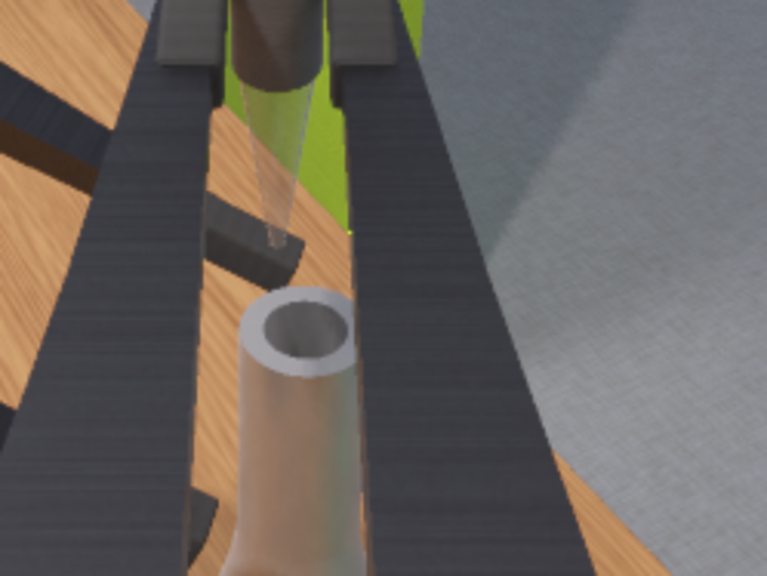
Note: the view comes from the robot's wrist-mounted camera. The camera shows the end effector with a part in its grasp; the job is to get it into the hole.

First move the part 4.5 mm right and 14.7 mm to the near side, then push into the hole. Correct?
Not yet. Swing the part's rear end 10 degrees to the far side, pivoting on its tip. Then make that move, and guide it straight in.
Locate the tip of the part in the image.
[277, 243]
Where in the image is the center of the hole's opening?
[305, 329]
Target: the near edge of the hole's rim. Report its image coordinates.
[305, 359]
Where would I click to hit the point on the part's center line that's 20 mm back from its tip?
[277, 146]
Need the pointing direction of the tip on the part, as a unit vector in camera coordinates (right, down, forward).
[0.00, 0.81, 0.58]
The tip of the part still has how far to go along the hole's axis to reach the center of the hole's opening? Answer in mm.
3.4 mm
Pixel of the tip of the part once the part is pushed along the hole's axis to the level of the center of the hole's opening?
[276, 261]
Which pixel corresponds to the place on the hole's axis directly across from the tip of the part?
[306, 310]
